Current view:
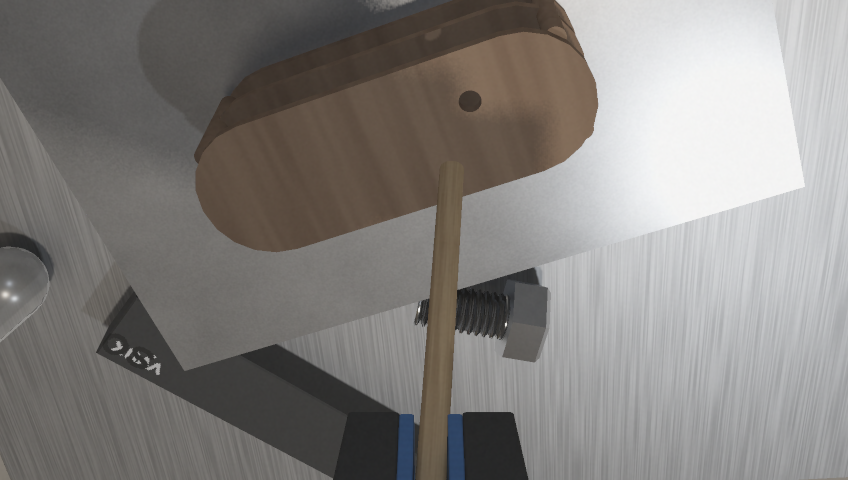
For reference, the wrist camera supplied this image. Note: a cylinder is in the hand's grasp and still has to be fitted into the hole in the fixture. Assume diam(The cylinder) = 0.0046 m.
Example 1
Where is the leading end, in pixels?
[451, 169]
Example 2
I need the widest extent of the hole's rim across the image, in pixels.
23 px
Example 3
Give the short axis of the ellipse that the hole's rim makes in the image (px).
21 px
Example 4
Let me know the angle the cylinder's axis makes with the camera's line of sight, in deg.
47 degrees
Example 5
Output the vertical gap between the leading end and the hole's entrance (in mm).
32.2 mm
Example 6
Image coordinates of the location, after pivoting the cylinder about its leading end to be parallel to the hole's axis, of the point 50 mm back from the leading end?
[458, 325]
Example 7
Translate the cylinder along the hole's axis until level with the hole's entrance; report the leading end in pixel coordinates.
[448, 103]
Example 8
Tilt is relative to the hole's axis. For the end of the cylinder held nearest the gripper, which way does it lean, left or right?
left
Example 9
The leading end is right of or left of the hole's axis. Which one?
left
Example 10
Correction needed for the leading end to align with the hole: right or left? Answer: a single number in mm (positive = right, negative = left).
4.7
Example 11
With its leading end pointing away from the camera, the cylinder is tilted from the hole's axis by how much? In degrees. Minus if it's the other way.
-20
